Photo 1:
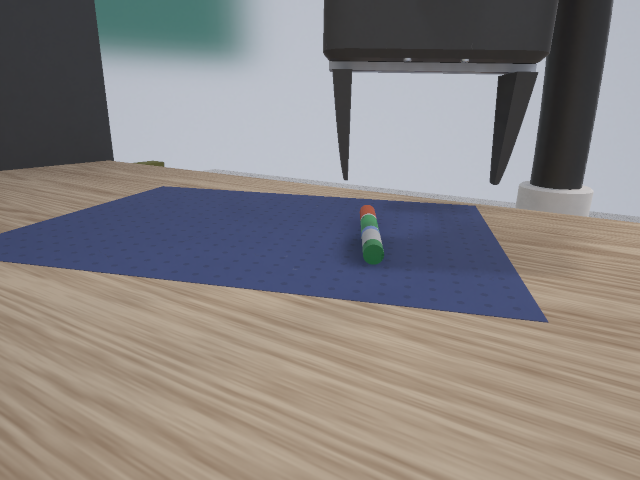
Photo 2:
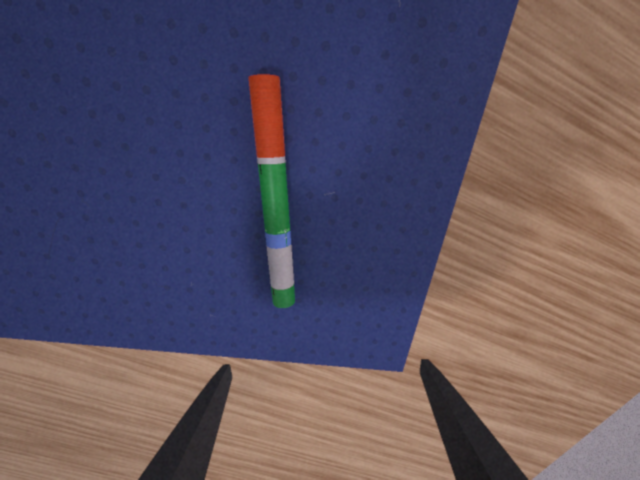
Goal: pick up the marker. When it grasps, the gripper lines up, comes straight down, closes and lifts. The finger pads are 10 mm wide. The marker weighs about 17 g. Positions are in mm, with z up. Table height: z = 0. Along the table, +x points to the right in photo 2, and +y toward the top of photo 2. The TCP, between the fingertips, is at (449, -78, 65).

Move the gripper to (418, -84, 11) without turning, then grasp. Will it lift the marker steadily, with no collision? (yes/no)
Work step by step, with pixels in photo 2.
Open fingertips: (211, 315) and (349, 311)
Their height above the table: 11 mm
Way in: clear.
Between the pads: nothing. They close 3 mm to the side of it.
Answer: no

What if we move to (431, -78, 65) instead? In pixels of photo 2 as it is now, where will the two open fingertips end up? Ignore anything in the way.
(198, 370) and (387, 365)

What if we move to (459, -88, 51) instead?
(257, 363) and (426, 358)

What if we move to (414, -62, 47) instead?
(175, 323) and (351, 318)

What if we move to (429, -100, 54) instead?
(207, 382) and (375, 378)

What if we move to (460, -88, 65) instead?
(254, 383) and (438, 378)

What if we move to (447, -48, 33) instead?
(238, 288) and (406, 283)

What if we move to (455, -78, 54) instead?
(248, 354) and (424, 349)
